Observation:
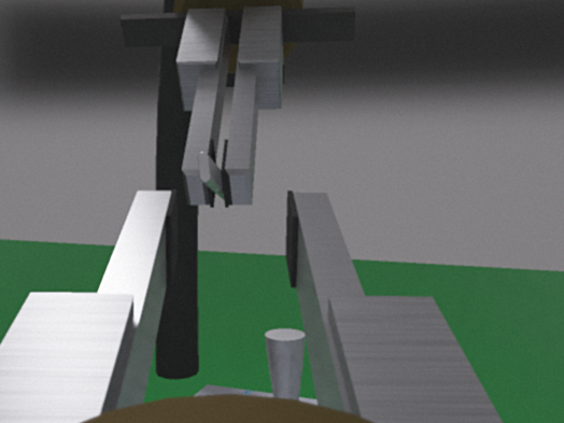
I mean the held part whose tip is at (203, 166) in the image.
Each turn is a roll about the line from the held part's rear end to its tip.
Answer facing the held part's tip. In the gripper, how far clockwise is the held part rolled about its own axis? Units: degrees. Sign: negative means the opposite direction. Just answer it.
-7
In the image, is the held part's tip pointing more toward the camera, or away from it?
toward
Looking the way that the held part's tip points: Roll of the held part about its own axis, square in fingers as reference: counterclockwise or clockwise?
clockwise
